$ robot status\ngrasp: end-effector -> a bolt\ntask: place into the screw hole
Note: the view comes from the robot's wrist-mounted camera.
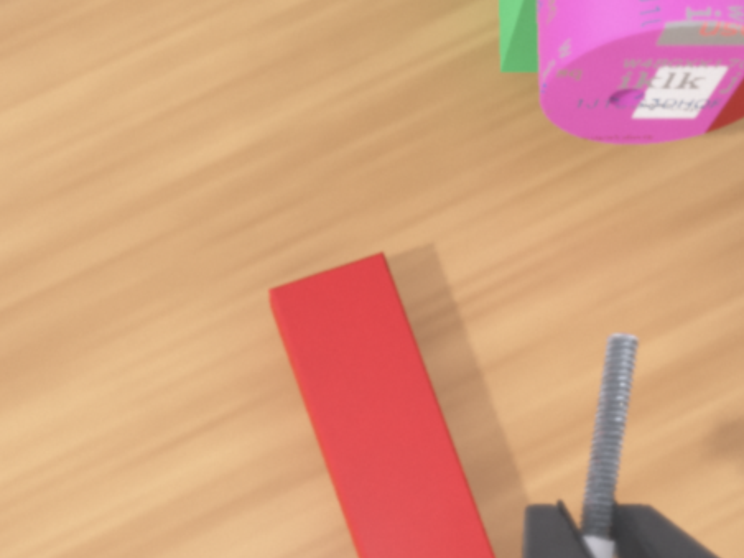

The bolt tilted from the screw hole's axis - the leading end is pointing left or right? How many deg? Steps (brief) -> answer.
Leading end at (623, 338)
20 mm back along its center line: (599, 498)
If it were straight, that would be at (629, 500)
The difference has a component of 29.9 px left
At about 8.64 px/mm, that's 29.9 / 8.64 = 3.5 mm
Its rear end leans asin(3.5 / 20) = 10° that way, so its leading end points right
Answer: right, 10 deg

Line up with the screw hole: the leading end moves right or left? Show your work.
Leading end at (623, 338), screw hole at (627, 97)
Gap along the axis ≈ 35.0 mm
Pushed straight in, it lands at (613, 67)
Its miss has a component of 12.3 px left
Scale that way ≈ 8.11 px/mm
Offset = 12.3 / 8.11 = 1.5 mm
Answer: right

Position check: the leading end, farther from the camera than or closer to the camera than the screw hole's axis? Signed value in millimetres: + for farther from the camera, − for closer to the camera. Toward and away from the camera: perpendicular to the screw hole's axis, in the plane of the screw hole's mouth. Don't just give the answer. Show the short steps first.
Leading end at (623, 338), screw hole at (627, 97)
Gap along the axis ≈ 35.0 mm
Pushed straight in, it lands at (613, 67)
Its miss has a component of 31.6 px closer to the camera
Scale that way ≈ 3.84 px/mm
Offset = 31.6 / 3.84 = 8.2 mm
Answer: -8.2
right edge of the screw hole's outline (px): (645, 95)
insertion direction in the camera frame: [0.00, -0.99, 0.13]
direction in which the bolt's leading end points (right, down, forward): [0.18, -0.98, 0.12]
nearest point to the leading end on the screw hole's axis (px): (636, 355)
